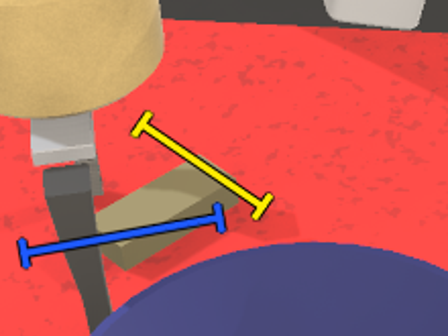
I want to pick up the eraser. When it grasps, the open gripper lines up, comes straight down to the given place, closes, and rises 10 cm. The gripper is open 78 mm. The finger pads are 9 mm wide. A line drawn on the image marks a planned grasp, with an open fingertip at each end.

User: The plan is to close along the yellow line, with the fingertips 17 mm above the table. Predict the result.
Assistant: The fingers miss it, and close on air.
